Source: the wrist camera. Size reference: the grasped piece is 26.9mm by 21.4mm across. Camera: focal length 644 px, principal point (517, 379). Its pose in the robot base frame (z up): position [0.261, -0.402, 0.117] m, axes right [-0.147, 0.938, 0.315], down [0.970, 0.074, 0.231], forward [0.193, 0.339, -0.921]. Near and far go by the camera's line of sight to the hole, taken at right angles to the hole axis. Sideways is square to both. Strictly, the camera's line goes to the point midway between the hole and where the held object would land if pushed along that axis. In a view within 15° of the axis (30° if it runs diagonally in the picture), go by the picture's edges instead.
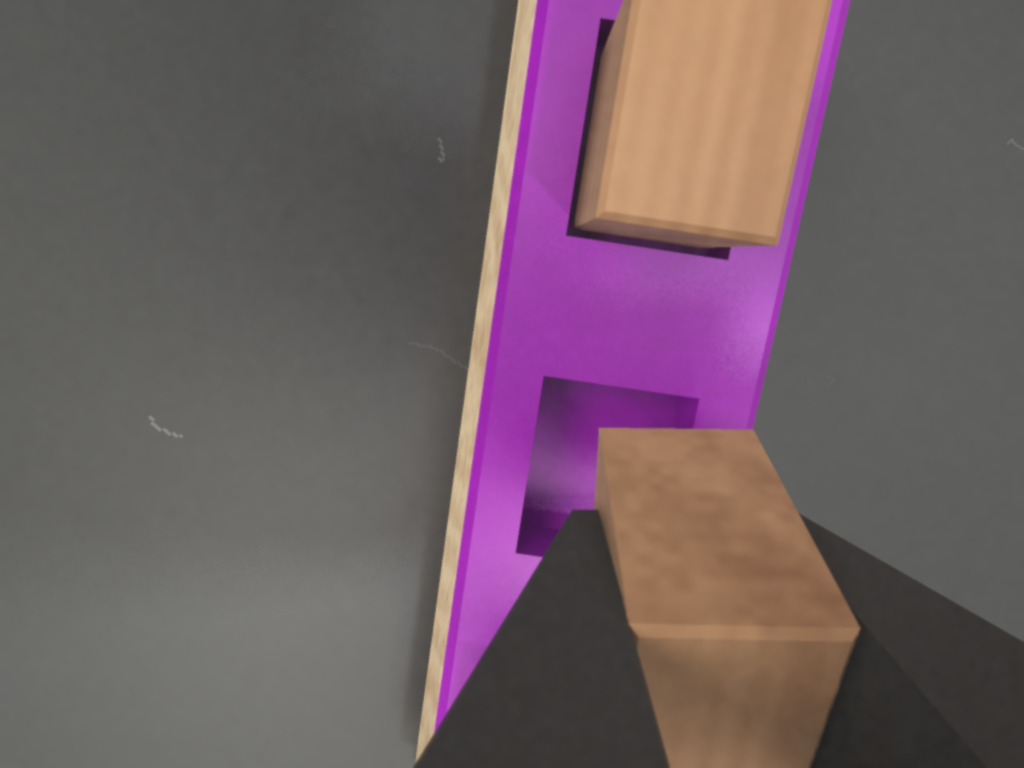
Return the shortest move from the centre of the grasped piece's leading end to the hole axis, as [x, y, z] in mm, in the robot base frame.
[0.2, -7.8, -2.7]

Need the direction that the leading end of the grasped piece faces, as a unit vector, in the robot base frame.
[-0.30, 0.29, -0.91]

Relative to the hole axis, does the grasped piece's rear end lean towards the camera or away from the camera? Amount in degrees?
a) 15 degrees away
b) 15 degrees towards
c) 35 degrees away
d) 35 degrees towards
a

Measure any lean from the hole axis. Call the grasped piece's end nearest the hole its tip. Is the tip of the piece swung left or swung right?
It's swung right.

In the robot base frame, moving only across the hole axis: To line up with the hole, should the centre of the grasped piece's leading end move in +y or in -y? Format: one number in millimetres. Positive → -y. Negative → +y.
+8

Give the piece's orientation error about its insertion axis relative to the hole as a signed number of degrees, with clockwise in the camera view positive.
-8°

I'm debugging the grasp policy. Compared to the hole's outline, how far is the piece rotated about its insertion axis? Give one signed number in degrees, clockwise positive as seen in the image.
-8°

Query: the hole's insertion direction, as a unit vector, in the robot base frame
[0.00, 0.33, -0.94]

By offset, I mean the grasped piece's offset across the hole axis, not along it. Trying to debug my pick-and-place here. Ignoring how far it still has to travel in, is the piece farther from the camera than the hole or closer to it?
Farther

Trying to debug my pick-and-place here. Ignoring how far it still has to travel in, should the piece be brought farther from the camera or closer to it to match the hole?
Closer

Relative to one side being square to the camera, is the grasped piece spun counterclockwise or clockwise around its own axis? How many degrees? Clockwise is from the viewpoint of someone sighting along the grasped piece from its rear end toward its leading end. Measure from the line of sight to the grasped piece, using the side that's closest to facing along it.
Clockwise, 17 degrees

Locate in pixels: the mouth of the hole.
(605, 478)

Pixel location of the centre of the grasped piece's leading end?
(665, 500)

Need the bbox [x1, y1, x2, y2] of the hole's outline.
[515, 375, 699, 574]

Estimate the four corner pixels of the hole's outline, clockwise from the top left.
(543, 375), (699, 398), (662, 574), (515, 553)

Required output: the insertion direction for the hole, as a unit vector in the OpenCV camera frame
[0.01, -0.19, 0.98]

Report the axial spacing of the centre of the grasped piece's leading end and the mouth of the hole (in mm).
7 mm

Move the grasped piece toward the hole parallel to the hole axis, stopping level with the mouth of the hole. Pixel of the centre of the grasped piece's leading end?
(655, 483)

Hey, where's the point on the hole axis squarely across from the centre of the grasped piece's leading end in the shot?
(610, 494)
